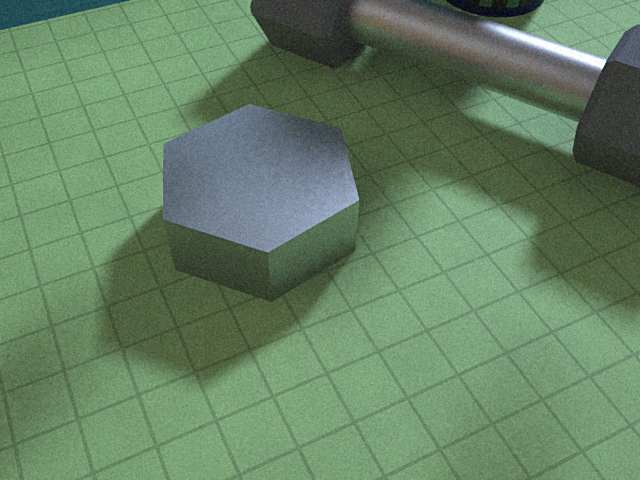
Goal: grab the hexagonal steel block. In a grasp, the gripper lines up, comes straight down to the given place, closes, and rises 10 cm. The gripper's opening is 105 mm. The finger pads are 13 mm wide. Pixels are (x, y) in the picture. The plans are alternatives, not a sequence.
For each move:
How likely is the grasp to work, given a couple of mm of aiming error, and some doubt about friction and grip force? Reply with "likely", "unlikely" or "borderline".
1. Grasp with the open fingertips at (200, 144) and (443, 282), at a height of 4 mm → likely
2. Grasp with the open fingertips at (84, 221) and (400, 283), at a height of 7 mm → borderline
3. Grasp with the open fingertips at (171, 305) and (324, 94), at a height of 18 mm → likely
